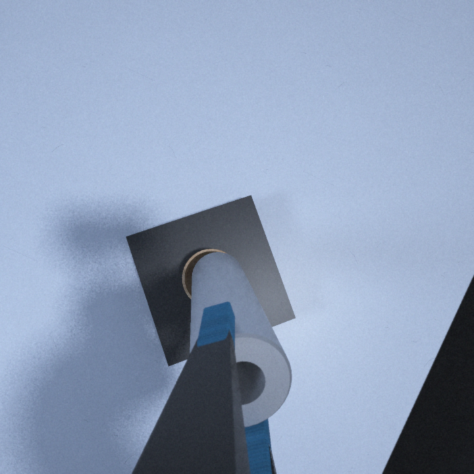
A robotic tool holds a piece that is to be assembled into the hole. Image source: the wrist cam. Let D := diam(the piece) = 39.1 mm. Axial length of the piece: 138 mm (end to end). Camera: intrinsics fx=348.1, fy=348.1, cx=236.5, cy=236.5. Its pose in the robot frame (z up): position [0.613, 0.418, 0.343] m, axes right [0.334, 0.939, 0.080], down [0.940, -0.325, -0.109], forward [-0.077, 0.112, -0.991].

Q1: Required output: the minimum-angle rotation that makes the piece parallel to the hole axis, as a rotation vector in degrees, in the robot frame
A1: [-3, -16, 0]
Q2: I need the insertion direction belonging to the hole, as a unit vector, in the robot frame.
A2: [0.00, 0.00, -1.00]
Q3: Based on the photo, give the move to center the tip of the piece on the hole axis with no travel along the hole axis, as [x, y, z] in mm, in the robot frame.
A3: [-0.9, -4.6, 0.0]
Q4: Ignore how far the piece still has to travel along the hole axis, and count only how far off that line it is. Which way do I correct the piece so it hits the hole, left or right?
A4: left
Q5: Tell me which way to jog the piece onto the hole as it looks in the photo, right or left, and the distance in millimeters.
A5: Left, 4.6 millimeters
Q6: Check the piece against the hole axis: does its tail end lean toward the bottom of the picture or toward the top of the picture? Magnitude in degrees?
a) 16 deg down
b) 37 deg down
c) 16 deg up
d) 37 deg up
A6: a
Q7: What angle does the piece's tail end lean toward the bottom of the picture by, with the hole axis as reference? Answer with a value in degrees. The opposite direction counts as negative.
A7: +16
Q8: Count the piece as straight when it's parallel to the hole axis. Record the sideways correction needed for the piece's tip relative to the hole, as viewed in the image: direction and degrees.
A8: Right, 2°
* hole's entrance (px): (211, 277)
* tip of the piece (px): (217, 277)
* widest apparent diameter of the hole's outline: 54 px
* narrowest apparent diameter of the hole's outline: 53 px
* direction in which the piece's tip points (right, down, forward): [-0.12, -0.17, 0.98]
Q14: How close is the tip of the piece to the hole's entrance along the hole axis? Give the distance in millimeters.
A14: Can't tell exactly when looking along the axis: roughly 0 to 25 mm. A look from the side would settle it.
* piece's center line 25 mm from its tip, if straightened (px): (218, 277)
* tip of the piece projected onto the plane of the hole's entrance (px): (217, 277)
